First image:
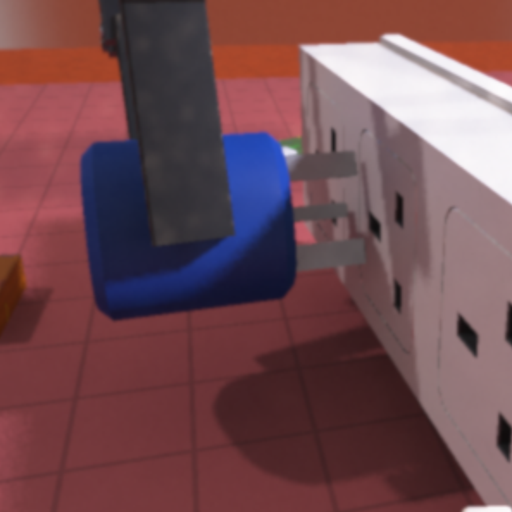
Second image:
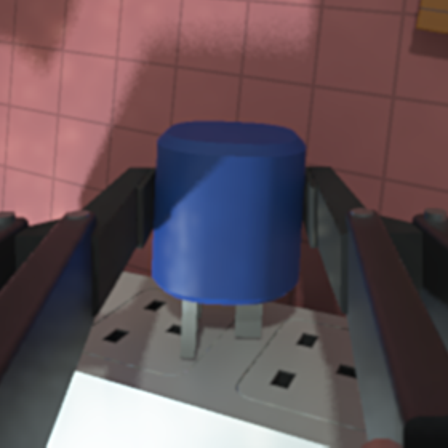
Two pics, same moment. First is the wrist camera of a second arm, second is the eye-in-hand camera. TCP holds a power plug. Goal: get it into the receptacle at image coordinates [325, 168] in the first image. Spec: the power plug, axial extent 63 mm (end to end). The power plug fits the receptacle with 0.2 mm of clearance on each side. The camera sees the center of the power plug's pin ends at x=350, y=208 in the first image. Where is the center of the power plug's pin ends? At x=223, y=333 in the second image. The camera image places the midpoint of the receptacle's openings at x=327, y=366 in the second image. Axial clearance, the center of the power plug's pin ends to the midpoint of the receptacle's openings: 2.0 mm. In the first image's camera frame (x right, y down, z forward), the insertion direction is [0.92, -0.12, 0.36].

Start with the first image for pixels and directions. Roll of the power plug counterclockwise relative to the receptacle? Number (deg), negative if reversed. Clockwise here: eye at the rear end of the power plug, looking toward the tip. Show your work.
Across its tip, its midline runs from x=345, y=155 to x=356, y=262
Matched to the receptacle, that would run from x=350, y=157 to x=351, y=257
So it's rolled about 23° counterclockwise
So: 23
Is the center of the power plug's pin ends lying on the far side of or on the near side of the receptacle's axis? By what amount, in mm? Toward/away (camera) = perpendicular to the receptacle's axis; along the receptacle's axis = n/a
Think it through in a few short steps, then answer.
The first image: tip at x=350, y=208, receptacle at x=325, y=168
The second image: tip at x=223, y=333, receptacle at x=327, y=366
Let g be the gap along the axis, d the offset away from the first image's camera, and s the offset downward in the first image
s ≈ 12.0 mm
In the first image it looks -5.5 mm out along the axis: 0.97 g + 0.24 d - 0.01 s = -5.5
In the second image it looks -32.0 mm across the axis (right is positive): 0.99 d - 0.1 s = -32.0
Solving: g = 2.2 mm, d = -31.1 mm
So: Near side, 31.1 mm
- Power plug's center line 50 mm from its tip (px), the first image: x=149, y=227
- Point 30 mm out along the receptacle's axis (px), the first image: x=223, y=177
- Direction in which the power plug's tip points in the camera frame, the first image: [0.94, -0.10, 0.33]
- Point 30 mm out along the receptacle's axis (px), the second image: x=330, y=262
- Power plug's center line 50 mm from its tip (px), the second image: x=230, y=173
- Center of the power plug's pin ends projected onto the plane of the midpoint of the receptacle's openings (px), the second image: x=223, y=340
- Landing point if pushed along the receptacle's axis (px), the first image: x=358, y=208
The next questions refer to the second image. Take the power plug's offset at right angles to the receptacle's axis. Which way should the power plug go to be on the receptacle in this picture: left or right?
right
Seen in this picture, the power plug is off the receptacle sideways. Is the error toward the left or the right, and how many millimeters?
Toward the left, 31.0 mm
